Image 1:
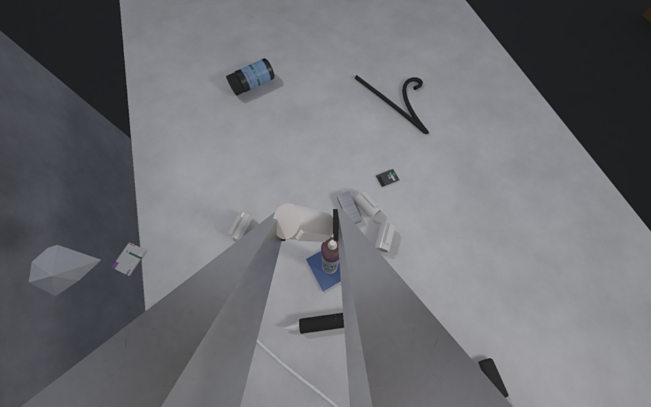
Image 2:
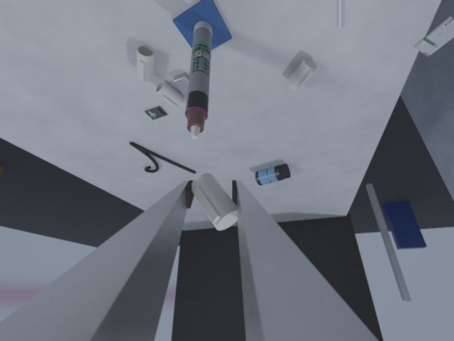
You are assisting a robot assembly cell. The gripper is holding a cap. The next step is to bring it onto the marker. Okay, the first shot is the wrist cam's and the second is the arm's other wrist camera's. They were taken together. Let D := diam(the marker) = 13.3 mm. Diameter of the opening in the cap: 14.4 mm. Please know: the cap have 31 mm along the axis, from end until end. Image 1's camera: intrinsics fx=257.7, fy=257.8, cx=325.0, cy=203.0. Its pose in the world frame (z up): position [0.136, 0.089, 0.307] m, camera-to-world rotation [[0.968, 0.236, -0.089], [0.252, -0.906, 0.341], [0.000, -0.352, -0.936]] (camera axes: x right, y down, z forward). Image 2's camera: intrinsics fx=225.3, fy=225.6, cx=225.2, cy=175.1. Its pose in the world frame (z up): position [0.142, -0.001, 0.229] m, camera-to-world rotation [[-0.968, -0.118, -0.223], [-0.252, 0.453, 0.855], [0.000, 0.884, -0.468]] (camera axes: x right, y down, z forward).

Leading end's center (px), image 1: (322, 226)
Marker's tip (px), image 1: (332, 242)
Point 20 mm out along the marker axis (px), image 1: (333, 235)
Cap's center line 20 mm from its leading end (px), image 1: (300, 223)
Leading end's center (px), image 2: (202, 182)
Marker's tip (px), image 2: (194, 137)
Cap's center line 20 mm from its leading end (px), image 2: (218, 205)
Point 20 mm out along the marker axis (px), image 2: (192, 162)
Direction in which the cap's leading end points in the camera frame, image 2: [-0.53, -0.66, 0.52]
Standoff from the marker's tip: 33.9 mm
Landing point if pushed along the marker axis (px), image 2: (204, 139)
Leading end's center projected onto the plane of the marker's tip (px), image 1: (323, 239)

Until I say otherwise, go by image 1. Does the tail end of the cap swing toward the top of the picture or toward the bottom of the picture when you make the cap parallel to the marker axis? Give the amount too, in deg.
8.8 degrees up

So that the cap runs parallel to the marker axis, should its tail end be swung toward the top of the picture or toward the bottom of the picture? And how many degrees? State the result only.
8.8 degrees up

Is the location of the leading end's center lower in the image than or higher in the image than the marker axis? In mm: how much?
2.3 mm higher

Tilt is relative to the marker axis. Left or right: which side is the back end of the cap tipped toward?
Left

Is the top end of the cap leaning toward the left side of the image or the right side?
Left side

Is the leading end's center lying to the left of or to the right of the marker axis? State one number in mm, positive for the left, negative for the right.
6.7

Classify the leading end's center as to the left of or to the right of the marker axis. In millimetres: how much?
6.7 mm left

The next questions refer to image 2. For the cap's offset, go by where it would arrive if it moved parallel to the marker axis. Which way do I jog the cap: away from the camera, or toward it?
toward

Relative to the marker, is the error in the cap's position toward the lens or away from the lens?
Away from the lens
